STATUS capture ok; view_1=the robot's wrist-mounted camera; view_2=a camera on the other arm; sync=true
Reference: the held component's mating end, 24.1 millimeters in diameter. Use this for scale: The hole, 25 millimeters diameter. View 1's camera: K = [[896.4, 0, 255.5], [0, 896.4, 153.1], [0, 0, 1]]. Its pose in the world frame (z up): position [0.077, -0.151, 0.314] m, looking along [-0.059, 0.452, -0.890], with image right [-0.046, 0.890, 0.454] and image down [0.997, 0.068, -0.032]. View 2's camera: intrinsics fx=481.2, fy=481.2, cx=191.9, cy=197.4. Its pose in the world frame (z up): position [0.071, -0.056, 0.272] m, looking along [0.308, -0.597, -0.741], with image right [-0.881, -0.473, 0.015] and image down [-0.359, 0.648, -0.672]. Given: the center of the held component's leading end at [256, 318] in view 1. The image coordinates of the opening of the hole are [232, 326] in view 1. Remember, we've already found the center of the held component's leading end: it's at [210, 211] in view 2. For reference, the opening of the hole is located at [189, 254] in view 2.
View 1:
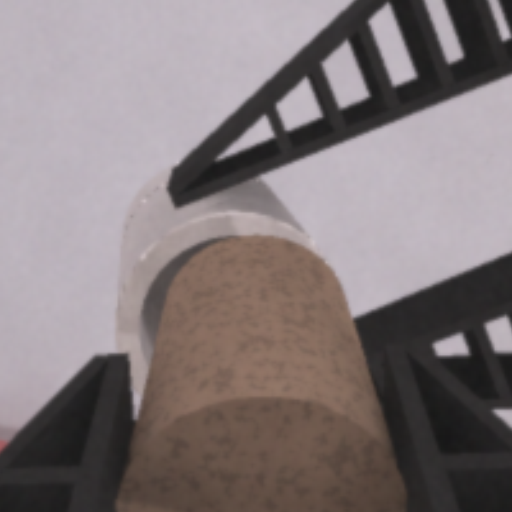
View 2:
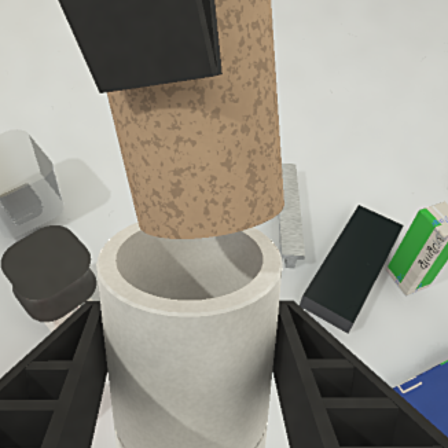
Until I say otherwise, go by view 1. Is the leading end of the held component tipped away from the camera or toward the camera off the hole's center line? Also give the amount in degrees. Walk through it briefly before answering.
Leading end at [256, 318]
30 mm back along its center line: [261, 487]
If it were straight, that would be at [299, 424]
The difference has a component of 49.8 px away from the camera
At about 10.24 px/mm, that's 49.8 / 10.24 = 4.9 mm
Its back end leans asin(4.9 / 30) = 9° that way, so its leading end points toward the camera
=> Toward, 9°

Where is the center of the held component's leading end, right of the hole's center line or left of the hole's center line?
Right

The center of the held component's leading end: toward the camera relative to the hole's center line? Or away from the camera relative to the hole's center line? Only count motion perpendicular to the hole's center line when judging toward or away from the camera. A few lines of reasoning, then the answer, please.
View 1: leading end at [256, 318], hole at [232, 326]
View 2: leading end at [210, 211], hole at [189, 254]
Let g be the gap along the axis, d the offset away from view 1's camera, and s the offset to the right in view 1
s ≈ 3.2 mm
In view 1 it looks -0.1 mm out along the axis: 0.34 g + 0.94 d - 0.04 s = -0.1
In view 2 it looks 6.6 mm out along the axis: 0.84 g + 0.04 d - 0.54 s = 6.6
Solving: g = 10.1 mm, d = -3.6 mm
=> Toward

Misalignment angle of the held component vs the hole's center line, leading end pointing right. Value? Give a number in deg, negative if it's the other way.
10

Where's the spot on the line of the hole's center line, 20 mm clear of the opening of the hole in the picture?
[251, 385]

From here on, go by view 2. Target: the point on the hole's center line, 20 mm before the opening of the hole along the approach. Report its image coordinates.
[188, 143]

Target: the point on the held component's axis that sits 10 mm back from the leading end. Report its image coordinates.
[201, 148]

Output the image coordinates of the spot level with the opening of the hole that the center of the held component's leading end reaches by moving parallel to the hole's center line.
[209, 265]

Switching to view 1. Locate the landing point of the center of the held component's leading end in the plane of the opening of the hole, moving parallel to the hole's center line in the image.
[246, 294]

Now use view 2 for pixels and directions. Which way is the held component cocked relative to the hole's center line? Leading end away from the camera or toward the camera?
Toward

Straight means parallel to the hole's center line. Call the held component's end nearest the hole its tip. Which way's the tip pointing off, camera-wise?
Toward the camera.
